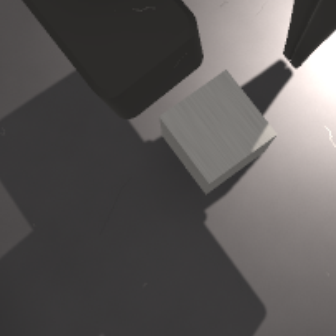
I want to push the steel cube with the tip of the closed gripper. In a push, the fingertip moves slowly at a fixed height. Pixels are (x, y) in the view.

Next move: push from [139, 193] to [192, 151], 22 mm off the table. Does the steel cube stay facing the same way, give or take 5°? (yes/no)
yes
